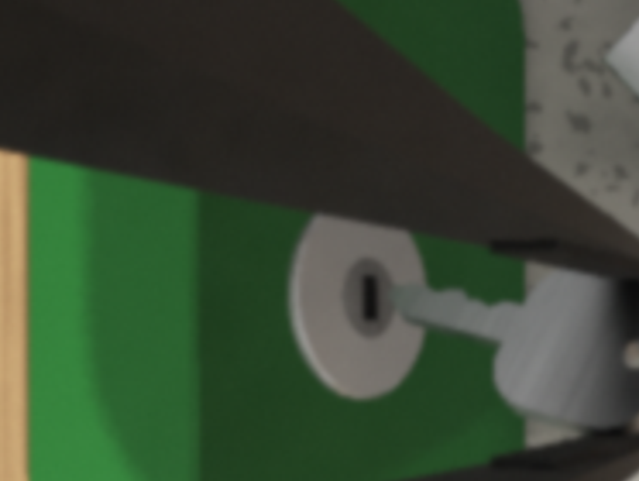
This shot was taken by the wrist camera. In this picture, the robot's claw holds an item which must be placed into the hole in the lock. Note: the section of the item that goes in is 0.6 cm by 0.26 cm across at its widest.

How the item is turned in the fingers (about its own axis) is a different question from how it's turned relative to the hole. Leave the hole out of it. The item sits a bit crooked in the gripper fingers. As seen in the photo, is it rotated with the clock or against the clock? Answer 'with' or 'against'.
with
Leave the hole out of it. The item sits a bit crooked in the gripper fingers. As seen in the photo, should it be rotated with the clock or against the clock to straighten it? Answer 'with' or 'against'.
against
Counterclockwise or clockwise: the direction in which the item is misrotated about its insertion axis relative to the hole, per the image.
clockwise
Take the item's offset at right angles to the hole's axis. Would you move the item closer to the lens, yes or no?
No
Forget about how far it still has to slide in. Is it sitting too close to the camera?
Yes
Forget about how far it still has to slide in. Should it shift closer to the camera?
No
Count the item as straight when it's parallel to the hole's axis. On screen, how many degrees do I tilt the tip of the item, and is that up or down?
14.2°, down
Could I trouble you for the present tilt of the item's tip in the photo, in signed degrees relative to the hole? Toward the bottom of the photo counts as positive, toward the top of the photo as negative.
-14.2°
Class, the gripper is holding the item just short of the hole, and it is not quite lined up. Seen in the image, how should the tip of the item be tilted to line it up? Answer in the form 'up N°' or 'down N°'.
down 14.2°
